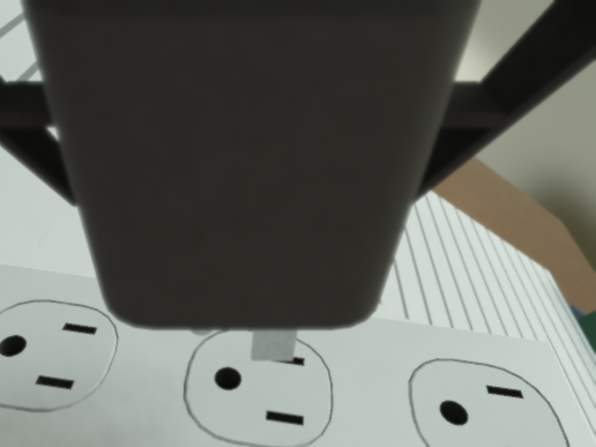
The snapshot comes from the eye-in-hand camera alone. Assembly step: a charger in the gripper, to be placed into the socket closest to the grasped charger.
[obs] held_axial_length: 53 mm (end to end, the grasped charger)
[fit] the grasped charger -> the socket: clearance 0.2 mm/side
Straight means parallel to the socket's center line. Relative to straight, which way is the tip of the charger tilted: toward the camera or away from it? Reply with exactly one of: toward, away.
away
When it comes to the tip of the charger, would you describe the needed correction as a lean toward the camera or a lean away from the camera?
Toward
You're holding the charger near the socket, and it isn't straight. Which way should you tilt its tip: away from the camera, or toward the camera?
toward
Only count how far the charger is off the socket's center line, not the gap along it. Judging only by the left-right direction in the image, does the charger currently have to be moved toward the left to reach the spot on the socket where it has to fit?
No
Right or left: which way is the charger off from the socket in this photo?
It's off to the left.
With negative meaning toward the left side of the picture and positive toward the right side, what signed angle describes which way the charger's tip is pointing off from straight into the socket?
+4°
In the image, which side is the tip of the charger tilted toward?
Right
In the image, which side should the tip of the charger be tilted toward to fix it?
Left
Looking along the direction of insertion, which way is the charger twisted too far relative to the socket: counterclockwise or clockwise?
counterclockwise
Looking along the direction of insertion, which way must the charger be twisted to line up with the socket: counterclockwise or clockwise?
clockwise
